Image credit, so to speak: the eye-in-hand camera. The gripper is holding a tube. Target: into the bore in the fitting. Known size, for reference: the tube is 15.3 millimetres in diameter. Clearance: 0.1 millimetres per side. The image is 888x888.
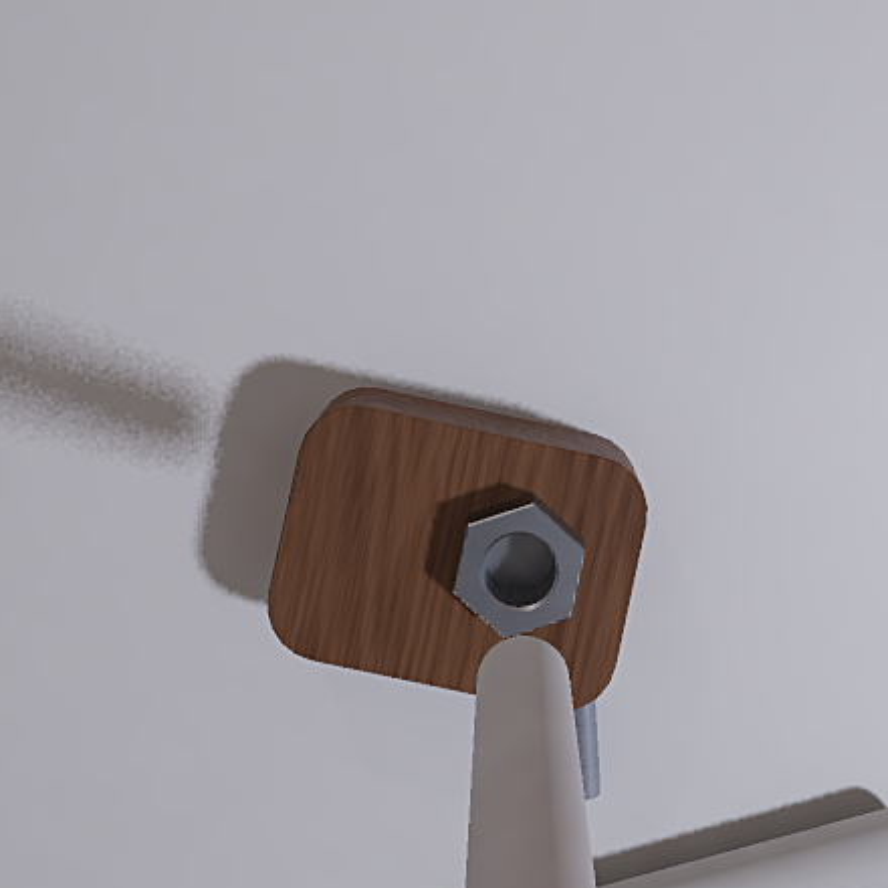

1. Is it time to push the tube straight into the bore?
Yes. It's lined up and straight, so guide it straight in.
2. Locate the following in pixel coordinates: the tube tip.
[523, 682]
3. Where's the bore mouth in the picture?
[519, 571]
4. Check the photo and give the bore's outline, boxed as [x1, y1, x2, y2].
[482, 535, 555, 608]
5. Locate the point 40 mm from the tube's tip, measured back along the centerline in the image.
[527, 820]
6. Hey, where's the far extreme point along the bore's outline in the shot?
[520, 608]
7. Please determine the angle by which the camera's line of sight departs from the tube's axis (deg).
24.1 degrees
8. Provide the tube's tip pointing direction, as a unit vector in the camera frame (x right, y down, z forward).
[-0.01, 0.00, 1.00]
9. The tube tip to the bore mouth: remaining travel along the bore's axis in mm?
52.1 mm
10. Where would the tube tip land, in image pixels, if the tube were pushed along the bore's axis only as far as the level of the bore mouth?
[519, 571]
